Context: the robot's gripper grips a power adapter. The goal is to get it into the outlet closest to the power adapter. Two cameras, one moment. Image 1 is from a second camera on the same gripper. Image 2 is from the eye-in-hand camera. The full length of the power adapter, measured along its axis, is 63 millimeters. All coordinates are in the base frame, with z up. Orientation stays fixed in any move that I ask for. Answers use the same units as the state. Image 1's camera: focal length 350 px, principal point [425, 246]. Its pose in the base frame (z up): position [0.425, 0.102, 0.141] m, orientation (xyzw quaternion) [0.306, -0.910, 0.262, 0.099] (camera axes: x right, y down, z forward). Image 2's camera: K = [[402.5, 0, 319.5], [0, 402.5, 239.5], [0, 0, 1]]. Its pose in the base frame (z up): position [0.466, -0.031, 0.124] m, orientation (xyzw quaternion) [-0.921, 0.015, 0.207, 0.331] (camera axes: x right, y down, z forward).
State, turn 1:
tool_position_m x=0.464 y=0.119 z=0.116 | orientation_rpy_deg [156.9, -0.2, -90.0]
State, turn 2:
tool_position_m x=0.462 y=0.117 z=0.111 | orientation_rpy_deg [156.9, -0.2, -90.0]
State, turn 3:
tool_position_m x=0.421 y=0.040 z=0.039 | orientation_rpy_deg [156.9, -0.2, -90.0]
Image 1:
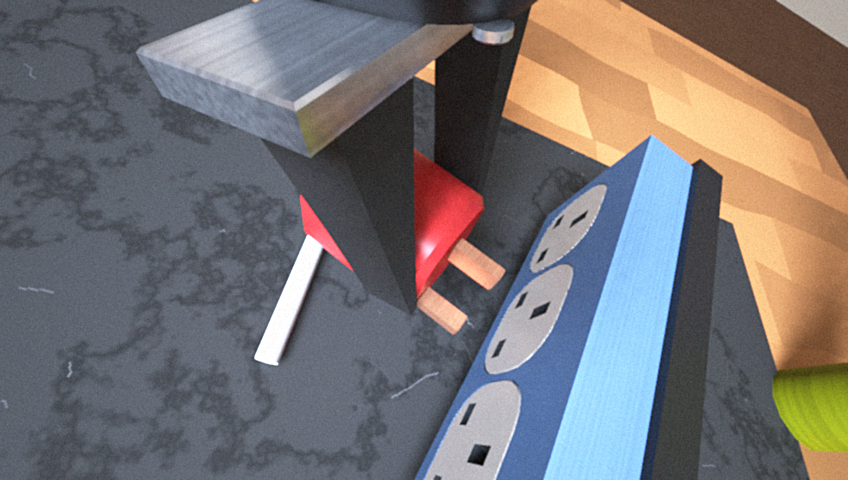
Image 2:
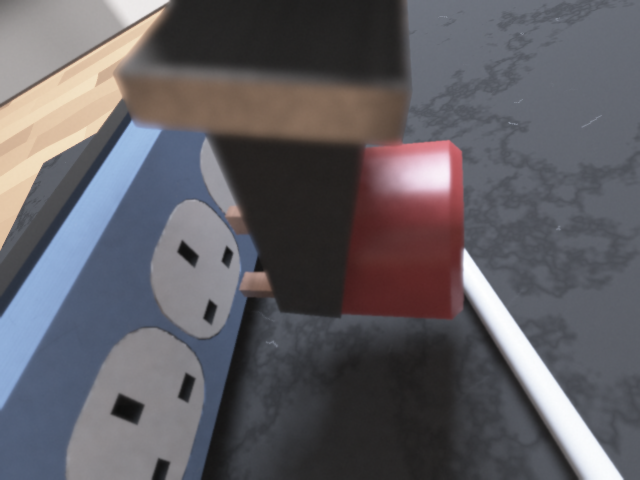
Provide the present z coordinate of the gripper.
0.039

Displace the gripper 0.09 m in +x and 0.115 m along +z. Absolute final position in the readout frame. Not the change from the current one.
x=0.511 y=0.040 z=0.154

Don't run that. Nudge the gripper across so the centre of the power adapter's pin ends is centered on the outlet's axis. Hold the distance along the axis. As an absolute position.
x=0.421 y=0.035 z=0.033
